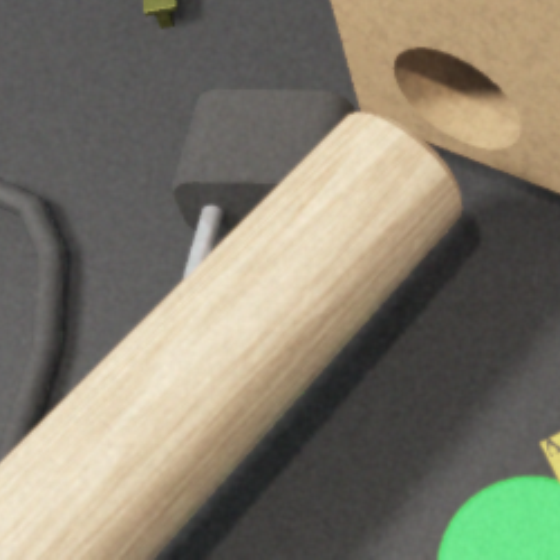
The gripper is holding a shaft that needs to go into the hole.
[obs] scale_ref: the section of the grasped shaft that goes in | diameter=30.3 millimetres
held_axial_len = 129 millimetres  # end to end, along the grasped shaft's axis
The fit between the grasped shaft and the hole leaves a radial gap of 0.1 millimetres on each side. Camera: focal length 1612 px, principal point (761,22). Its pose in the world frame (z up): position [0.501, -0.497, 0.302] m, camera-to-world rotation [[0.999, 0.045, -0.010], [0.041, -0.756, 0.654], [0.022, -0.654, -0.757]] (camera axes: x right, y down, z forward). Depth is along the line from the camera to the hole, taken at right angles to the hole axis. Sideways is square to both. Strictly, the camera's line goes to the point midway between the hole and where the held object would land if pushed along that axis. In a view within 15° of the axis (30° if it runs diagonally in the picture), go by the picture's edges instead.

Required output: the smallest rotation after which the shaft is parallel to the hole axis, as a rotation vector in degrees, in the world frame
[0, 0, 8]

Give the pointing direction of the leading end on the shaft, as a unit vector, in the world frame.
[0.49, 0.87, 0.00]

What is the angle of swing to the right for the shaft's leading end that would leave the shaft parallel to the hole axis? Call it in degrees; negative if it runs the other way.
-7

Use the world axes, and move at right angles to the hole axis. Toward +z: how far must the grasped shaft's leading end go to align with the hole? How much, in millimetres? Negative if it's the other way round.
-1.3

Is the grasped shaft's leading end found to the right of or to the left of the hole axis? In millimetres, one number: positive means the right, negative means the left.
-0.5

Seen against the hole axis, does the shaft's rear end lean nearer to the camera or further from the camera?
further

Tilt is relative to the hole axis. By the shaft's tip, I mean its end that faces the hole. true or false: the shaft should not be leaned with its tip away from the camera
false

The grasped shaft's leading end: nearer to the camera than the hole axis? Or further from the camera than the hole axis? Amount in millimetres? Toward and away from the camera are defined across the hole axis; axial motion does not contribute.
1.3 mm nearer

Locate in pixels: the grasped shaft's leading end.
(408,162)

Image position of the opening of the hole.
(456,99)

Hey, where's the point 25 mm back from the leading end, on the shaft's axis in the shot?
(325,250)

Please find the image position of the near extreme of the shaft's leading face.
(423,140)

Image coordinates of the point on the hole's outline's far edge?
(436,127)

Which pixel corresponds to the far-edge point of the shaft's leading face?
(394,182)

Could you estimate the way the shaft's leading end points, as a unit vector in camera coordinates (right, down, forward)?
[0.53, -0.64, 0.56]

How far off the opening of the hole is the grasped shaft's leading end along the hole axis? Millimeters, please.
18.8 mm

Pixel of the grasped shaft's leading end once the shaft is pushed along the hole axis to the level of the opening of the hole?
(456,95)

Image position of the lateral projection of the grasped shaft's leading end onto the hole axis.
(409,165)
